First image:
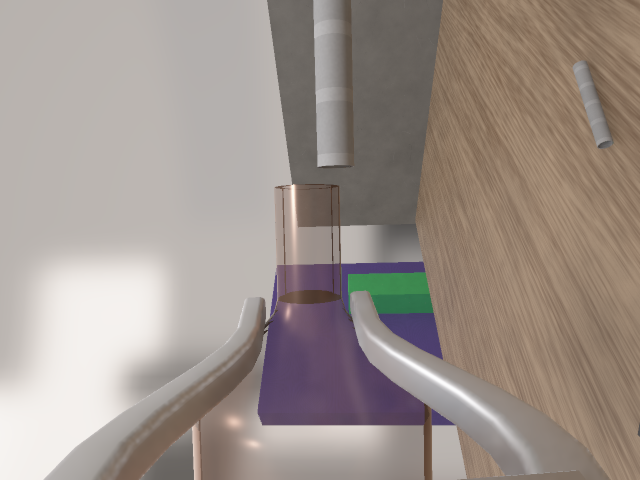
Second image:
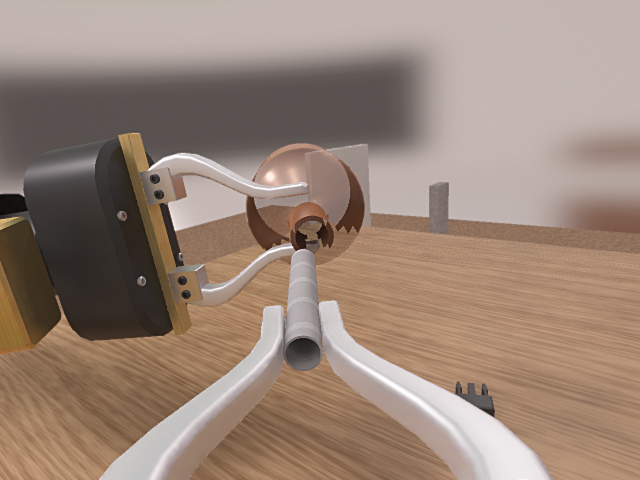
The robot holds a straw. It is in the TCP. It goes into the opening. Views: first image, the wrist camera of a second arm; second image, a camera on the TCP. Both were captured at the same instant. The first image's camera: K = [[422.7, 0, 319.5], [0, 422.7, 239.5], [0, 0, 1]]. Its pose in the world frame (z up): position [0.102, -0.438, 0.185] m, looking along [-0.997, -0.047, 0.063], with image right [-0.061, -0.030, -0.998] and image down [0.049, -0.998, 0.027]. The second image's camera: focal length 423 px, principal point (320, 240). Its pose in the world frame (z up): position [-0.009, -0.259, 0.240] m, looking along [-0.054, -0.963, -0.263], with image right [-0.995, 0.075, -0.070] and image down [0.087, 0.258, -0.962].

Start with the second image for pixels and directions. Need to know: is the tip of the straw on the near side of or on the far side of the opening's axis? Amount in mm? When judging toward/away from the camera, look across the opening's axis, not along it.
far side, 7.9 mm
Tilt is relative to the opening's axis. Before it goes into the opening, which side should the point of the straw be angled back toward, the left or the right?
It should be angled back toward the left.
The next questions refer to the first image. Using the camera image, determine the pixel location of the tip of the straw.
(335, 166)
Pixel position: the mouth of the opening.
(306, 186)
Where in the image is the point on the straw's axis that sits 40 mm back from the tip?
(332, 9)
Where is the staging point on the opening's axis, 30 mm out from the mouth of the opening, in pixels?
(304, 77)
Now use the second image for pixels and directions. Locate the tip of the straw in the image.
(303, 260)
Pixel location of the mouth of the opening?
(312, 237)
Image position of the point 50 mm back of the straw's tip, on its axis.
(303, 313)
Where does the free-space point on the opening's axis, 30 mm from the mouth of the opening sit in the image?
(317, 259)
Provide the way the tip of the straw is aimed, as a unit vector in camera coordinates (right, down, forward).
[-0.04, -0.27, 0.96]
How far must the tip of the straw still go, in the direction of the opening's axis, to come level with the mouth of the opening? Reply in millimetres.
4.8 mm
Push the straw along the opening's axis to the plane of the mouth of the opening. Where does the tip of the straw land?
(302, 256)
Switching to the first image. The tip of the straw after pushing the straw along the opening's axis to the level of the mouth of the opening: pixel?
(336, 184)
